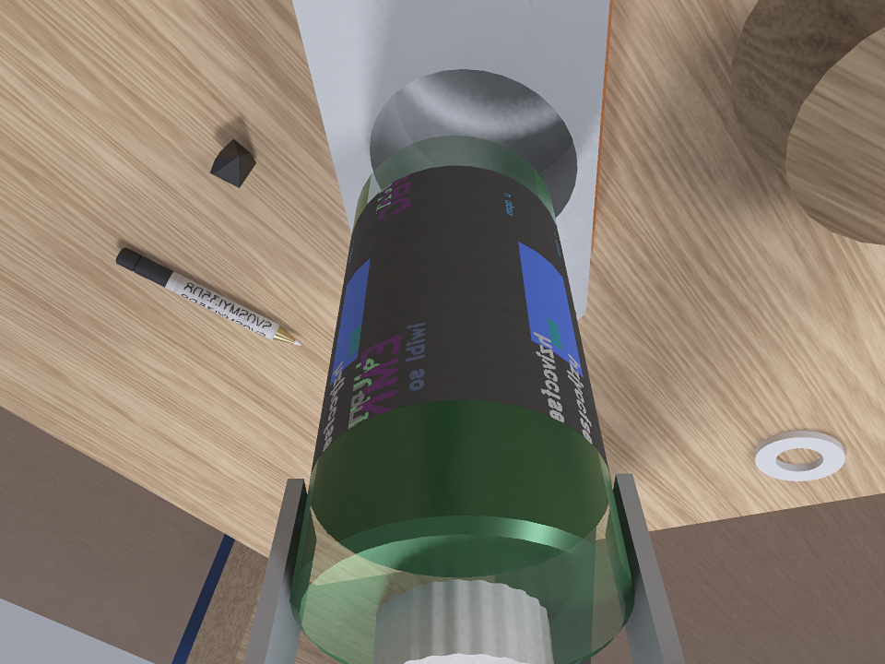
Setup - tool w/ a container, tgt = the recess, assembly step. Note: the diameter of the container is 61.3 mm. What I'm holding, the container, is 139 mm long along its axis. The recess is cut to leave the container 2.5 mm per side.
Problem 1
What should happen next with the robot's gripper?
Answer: Tilt the container's tail end 9 deg to the left and 9 deg further from the camera, pivoting on its leading end. Move the container 9.3 mm nearer to the camera. Then push it straight in.
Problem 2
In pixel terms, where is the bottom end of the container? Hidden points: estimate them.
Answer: (454, 223)
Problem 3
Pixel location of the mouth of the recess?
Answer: (471, 167)
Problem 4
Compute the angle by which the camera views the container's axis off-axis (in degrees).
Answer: 33 deg
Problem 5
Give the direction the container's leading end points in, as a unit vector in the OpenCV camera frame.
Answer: [0.00, -0.67, 0.74]
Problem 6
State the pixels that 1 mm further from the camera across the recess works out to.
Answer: 2.6
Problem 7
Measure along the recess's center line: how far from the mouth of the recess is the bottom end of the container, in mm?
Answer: 17.3 mm
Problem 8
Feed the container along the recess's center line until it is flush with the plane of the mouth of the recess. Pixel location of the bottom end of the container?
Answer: (463, 189)
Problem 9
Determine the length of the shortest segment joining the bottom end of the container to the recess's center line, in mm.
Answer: 9.3 mm
